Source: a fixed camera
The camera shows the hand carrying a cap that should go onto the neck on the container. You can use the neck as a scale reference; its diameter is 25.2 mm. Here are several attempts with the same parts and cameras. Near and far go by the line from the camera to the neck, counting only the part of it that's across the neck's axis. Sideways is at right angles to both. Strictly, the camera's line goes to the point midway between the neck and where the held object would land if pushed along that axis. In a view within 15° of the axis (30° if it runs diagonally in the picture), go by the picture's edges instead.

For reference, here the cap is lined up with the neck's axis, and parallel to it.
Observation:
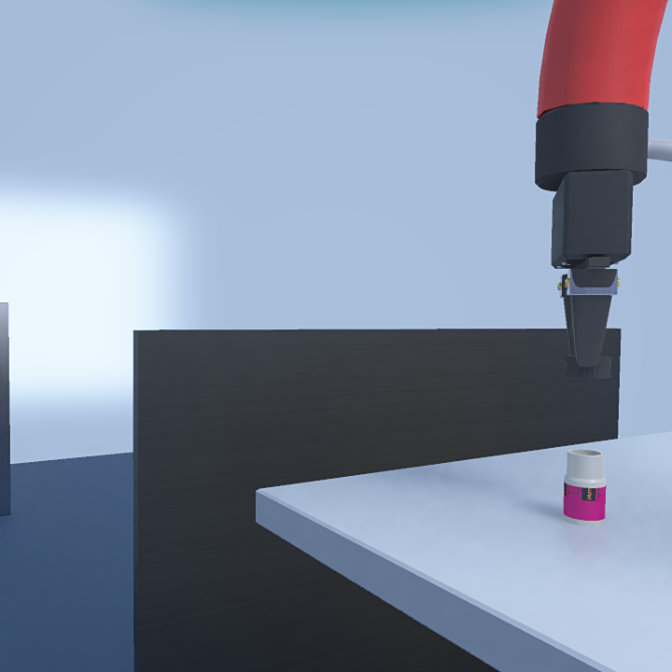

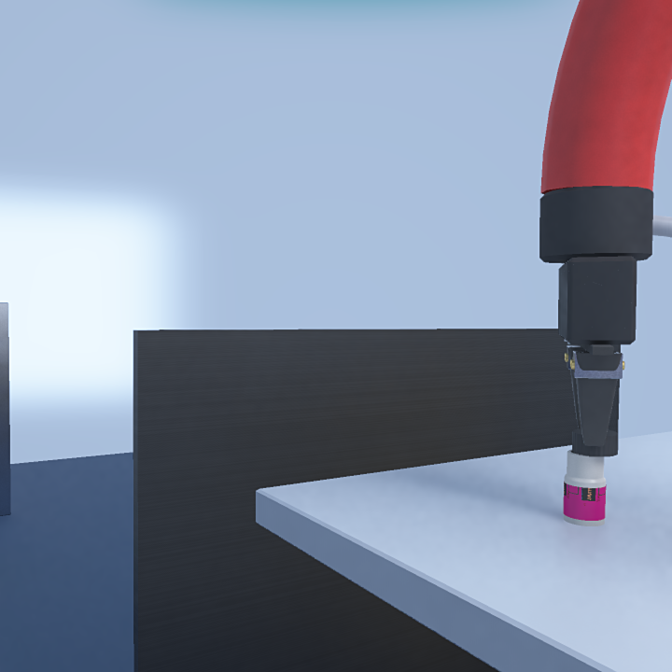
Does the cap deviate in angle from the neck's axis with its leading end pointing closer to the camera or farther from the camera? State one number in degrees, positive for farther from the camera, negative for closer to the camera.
1
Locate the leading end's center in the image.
x=594, y=452
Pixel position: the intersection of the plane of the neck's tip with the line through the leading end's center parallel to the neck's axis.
x=594, y=452
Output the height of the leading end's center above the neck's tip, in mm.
0.5 mm

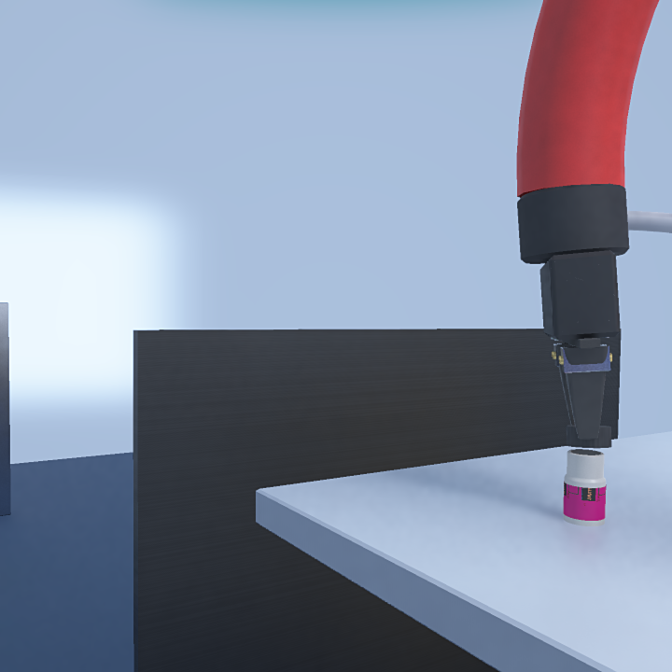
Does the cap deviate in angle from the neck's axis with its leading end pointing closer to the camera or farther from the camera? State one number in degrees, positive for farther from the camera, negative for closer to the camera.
-5
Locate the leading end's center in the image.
x=588, y=446
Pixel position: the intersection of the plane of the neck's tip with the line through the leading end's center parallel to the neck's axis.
x=588, y=451
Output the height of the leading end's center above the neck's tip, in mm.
3.5 mm

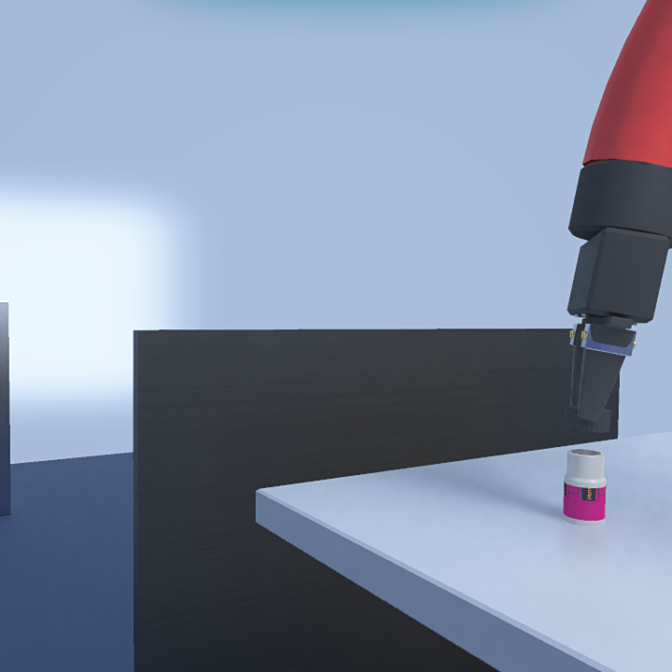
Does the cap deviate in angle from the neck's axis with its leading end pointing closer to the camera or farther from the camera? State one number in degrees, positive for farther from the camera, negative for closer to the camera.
-2
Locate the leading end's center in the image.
x=586, y=428
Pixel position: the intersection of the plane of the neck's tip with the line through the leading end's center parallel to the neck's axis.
x=585, y=452
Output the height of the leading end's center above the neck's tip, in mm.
17.1 mm

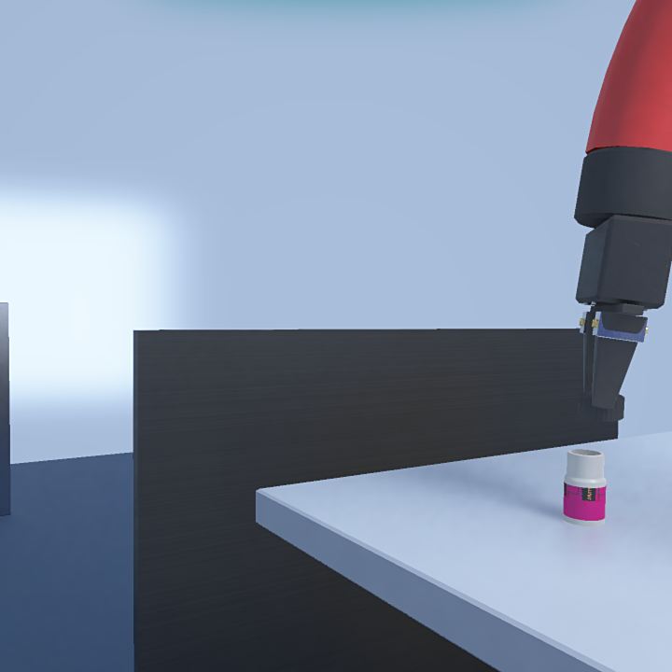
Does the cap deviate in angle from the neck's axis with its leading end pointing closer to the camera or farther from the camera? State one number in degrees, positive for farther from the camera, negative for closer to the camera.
8
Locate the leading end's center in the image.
x=600, y=415
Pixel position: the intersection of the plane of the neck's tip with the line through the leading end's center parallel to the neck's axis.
x=599, y=451
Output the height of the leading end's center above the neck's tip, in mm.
26.2 mm

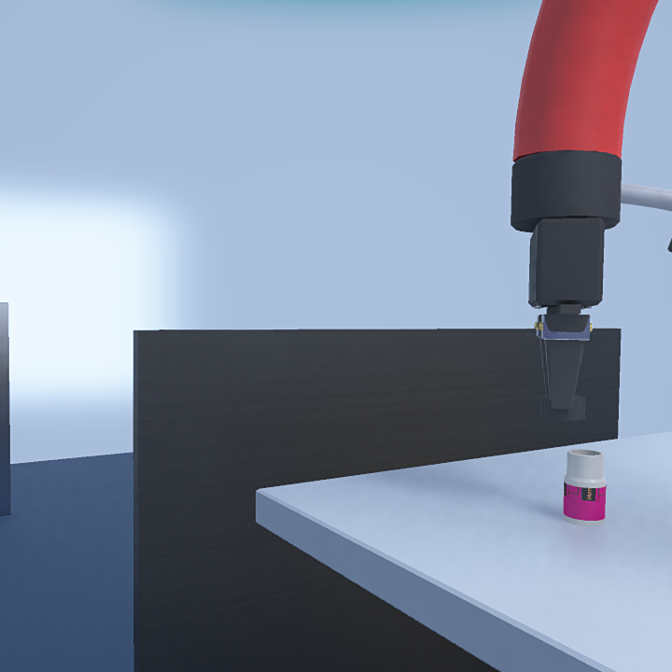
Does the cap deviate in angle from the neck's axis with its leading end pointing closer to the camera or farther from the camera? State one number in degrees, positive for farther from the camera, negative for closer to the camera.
1
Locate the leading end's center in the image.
x=562, y=417
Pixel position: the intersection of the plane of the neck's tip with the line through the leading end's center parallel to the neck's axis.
x=561, y=450
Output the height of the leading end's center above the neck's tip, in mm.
24.7 mm

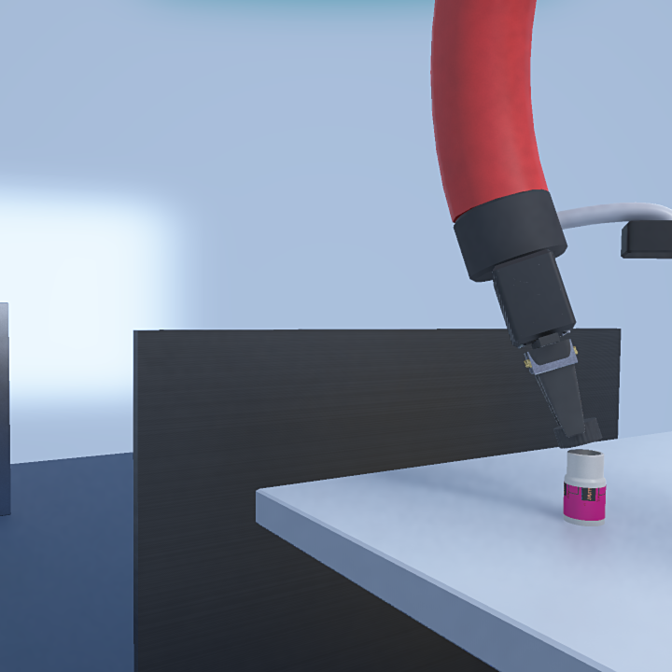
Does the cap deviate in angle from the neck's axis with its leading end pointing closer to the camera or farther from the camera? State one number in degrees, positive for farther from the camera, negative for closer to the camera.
-2
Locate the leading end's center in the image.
x=580, y=442
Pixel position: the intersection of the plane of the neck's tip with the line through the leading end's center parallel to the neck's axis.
x=580, y=450
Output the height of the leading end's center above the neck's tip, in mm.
5.9 mm

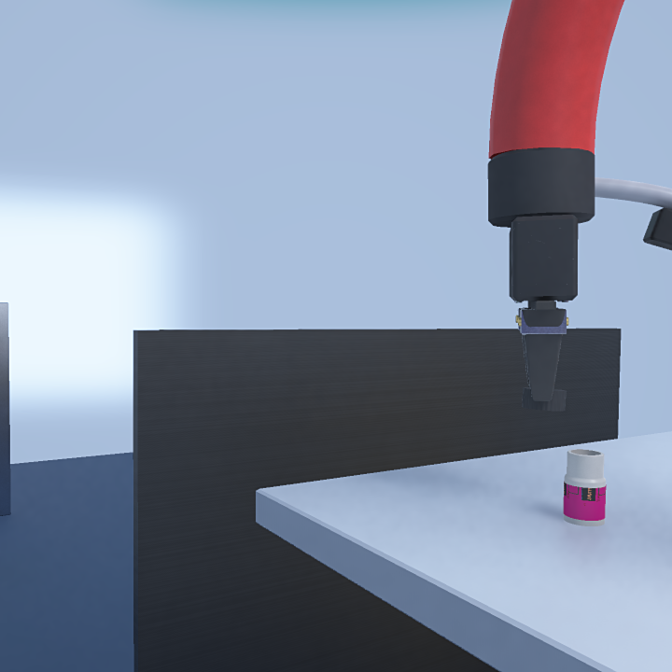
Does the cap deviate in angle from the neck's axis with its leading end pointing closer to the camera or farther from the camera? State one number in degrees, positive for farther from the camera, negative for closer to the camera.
-3
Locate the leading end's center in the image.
x=543, y=408
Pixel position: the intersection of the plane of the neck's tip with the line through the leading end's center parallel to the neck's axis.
x=542, y=447
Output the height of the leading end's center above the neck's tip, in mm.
29.2 mm
